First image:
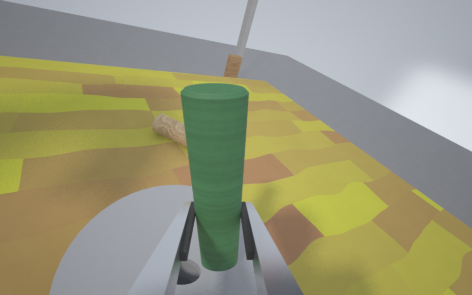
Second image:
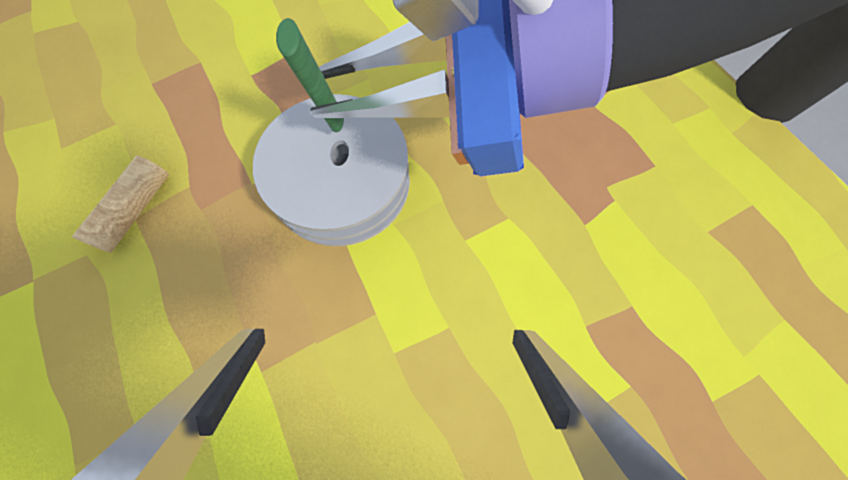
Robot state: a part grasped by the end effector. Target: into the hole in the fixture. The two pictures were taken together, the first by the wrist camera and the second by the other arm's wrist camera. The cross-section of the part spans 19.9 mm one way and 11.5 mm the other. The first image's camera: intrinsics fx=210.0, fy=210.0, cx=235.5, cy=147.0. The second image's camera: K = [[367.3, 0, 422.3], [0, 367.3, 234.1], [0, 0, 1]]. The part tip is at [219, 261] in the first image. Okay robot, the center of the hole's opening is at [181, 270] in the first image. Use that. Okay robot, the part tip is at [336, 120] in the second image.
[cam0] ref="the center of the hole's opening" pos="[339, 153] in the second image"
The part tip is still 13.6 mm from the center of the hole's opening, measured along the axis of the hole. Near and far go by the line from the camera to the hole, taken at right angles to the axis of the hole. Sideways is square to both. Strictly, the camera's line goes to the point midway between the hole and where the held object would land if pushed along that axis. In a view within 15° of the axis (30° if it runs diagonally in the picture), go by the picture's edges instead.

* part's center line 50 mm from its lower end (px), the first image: [218, 199]
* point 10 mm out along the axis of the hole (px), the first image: [183, 262]
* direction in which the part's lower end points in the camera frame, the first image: [-0.03, 0.82, 0.57]
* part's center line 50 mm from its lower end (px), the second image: [316, 85]
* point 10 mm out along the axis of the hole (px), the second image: [336, 145]
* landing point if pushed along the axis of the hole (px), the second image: [340, 131]
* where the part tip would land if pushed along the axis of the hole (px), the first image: [214, 272]

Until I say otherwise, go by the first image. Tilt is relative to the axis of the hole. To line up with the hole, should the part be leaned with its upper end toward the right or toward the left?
Its upper end should be leaned toward the right.

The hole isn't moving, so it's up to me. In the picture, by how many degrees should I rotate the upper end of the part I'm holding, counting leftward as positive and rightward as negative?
-13°

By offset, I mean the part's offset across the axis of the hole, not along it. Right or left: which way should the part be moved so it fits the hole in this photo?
left

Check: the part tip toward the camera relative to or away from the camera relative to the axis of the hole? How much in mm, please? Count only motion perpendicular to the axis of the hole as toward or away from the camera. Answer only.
away, 5.2 mm

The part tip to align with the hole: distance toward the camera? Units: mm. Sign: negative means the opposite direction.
5.2

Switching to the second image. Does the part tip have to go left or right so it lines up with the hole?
left
